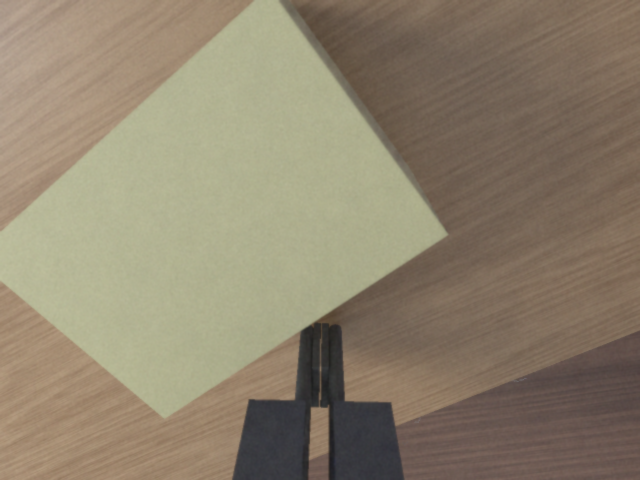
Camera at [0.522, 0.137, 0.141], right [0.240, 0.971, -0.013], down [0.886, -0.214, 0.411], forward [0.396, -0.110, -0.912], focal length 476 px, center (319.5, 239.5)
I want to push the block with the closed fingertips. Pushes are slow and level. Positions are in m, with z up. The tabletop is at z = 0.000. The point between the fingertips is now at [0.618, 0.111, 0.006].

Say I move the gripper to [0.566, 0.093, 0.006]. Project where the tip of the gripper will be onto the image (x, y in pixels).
[222, 216]

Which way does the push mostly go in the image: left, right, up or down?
up

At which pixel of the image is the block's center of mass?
[229, 204]

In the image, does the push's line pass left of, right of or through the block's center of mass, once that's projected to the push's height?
Left of it

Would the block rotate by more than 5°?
Yes
